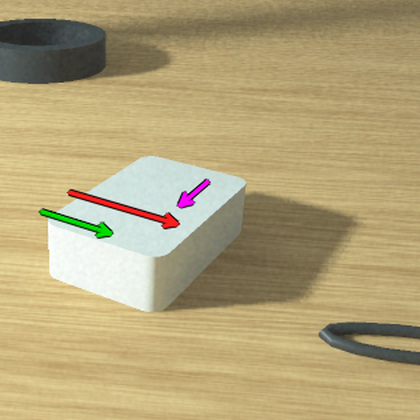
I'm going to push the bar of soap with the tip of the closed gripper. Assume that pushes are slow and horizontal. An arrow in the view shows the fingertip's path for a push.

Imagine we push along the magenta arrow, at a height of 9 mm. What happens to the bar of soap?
It slides along with almost no turn.
